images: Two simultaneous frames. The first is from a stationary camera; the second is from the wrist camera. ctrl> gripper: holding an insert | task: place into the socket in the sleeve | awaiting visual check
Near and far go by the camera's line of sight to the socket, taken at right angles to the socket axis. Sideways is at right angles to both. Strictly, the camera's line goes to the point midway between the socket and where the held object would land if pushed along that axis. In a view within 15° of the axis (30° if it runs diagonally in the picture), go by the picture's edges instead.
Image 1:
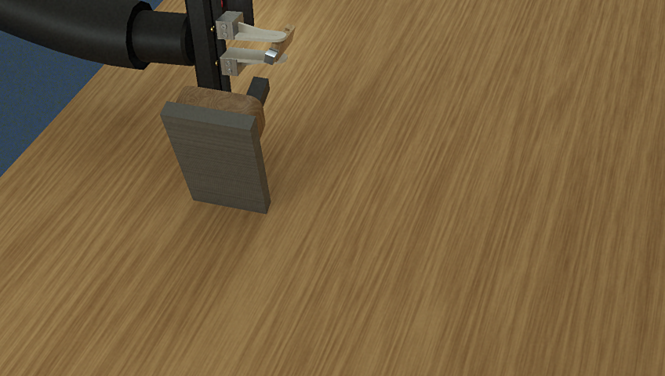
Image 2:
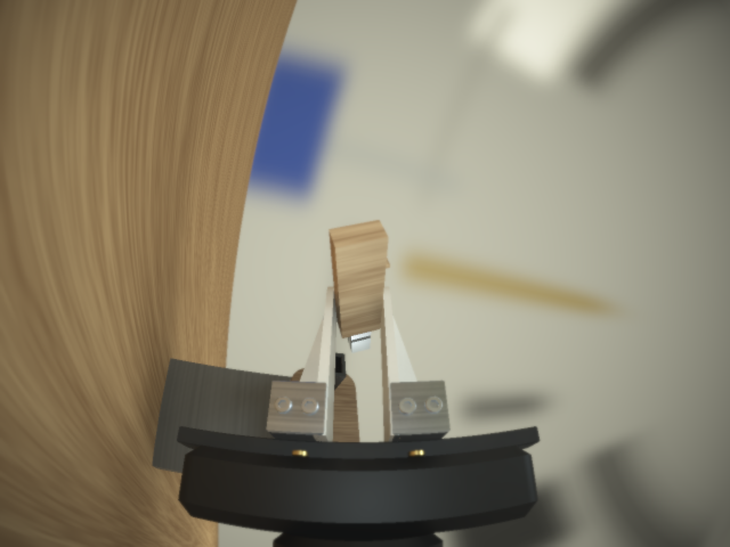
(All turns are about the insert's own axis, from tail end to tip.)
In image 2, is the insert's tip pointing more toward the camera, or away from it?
Away
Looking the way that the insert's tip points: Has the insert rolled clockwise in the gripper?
No
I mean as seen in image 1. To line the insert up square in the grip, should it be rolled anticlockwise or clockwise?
Anticlockwise
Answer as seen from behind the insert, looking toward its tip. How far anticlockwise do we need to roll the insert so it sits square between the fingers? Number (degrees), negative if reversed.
-16
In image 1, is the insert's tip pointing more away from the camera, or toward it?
Toward
